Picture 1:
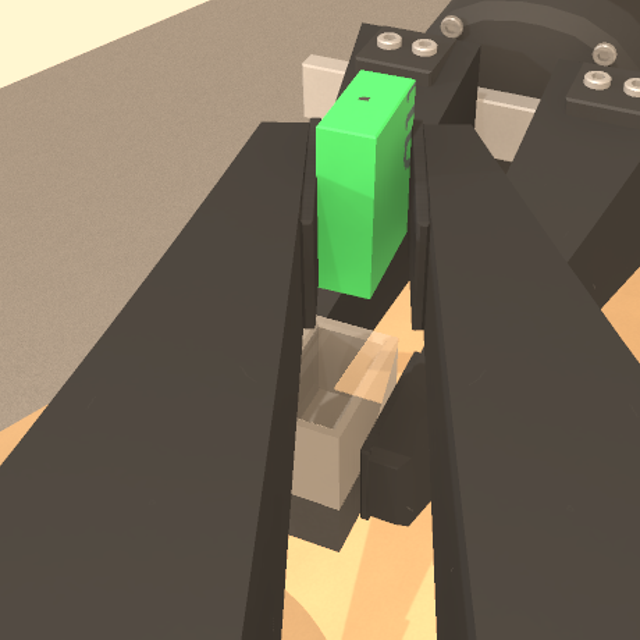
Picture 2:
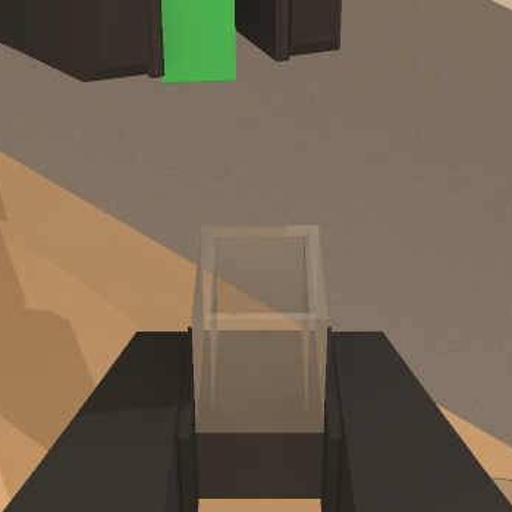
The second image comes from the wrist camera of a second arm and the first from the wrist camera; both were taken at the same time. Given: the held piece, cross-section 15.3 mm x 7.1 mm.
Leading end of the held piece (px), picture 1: [362, 259]
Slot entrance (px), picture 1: [324, 372]
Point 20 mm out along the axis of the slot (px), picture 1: [323, 261]
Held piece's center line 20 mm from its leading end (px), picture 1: [367, 123]
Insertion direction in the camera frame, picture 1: [-0.01, 0.81, 0.58]
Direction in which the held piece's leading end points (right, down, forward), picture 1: [-0.03, 0.82, 0.58]
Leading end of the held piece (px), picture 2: [197, 57]
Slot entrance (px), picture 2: [259, 268]
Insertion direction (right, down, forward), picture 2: [0.00, 0.81, 0.58]
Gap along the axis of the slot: 23.1 mm
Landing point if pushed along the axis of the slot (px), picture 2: [204, 262]
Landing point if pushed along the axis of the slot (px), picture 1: [361, 390]
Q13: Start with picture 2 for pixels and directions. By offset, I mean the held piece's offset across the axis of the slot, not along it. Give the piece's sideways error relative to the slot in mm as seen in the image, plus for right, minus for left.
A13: -6.2 mm
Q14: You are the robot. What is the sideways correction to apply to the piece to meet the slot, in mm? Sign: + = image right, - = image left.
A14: +6.2 mm
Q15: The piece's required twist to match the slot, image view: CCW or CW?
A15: CW
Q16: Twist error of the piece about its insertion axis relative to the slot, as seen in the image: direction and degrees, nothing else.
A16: counterclockwise 4°
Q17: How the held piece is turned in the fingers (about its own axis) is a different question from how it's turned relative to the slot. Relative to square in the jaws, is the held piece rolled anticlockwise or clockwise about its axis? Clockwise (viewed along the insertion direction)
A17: Clockwise
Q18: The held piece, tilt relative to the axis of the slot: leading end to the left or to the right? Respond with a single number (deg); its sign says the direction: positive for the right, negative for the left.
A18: 1
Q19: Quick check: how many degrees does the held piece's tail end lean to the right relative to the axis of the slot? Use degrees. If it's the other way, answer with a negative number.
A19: -1
